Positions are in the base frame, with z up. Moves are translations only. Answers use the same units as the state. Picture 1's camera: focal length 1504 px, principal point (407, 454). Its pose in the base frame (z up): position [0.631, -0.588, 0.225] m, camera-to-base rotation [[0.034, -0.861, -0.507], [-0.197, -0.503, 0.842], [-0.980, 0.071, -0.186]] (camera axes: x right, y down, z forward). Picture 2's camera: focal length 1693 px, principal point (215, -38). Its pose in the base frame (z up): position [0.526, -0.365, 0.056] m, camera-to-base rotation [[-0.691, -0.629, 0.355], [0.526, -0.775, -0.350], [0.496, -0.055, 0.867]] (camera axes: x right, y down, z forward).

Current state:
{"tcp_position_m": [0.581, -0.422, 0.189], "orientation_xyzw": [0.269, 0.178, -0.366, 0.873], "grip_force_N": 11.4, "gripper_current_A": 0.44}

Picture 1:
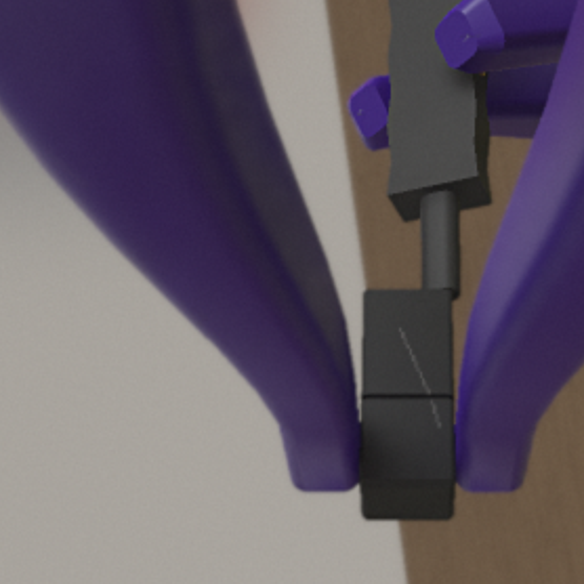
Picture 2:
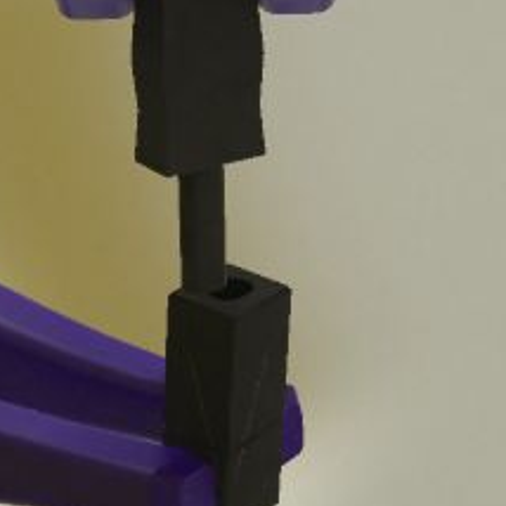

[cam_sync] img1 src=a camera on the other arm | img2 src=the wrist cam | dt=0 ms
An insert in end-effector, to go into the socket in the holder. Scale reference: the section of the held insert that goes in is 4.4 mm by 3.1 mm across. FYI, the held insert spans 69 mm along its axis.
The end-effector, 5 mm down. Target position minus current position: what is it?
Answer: [0.000, 0.000, -0.005]

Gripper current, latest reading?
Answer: 0.44 A
